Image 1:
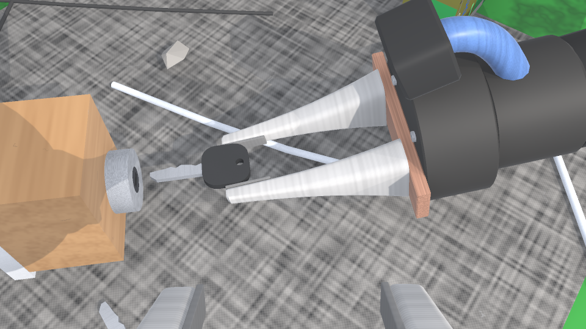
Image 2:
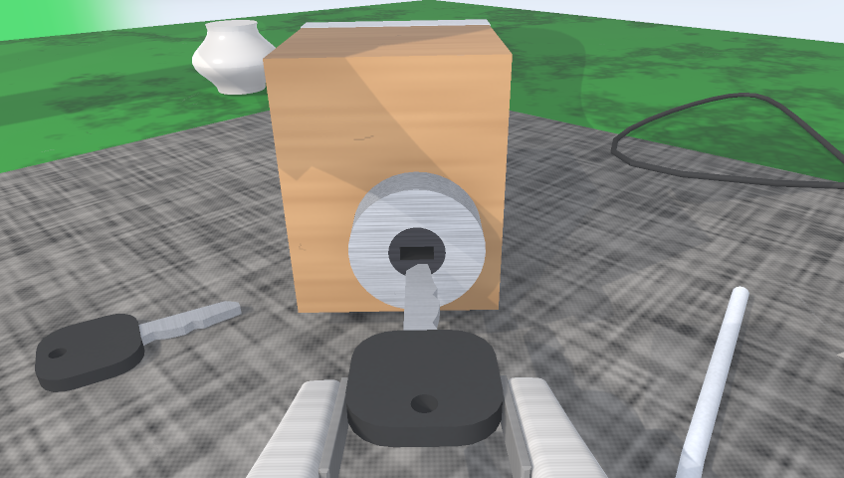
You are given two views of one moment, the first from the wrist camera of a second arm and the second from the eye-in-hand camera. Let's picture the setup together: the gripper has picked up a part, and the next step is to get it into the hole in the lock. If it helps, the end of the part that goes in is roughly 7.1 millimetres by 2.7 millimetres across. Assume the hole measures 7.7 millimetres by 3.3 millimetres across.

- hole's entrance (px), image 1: (135, 179)
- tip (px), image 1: (150, 176)
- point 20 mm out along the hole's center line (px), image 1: (176, 175)
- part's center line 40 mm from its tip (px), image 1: (230, 165)
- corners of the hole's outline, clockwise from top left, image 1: (135, 171), (136, 174), (136, 188), (134, 184)
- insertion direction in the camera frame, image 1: [-0.99, 0.11, -0.08]
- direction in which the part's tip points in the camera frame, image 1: [-0.99, 0.13, -0.05]
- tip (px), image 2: (422, 269)
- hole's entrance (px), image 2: (416, 253)
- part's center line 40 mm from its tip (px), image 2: (424, 392)
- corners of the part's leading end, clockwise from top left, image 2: (417, 264), (427, 263), (427, 274), (417, 275)
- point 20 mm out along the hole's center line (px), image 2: (416, 302)
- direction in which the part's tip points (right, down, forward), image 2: [-0.01, -0.43, 0.90]
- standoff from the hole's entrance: 7 mm
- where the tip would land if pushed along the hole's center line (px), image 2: (422, 253)
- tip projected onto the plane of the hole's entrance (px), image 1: (135, 177)
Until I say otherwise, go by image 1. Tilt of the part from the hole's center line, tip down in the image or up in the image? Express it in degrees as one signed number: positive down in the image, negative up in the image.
1.4
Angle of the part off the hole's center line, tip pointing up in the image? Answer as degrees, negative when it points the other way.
-1.4
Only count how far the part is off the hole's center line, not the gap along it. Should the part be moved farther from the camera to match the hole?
No
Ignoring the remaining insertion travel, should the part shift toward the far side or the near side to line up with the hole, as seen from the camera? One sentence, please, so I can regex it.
It should shift toward the near side.
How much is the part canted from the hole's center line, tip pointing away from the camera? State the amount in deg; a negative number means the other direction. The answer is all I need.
2.1
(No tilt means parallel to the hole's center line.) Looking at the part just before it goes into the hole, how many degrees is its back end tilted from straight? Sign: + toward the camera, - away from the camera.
+2.1°
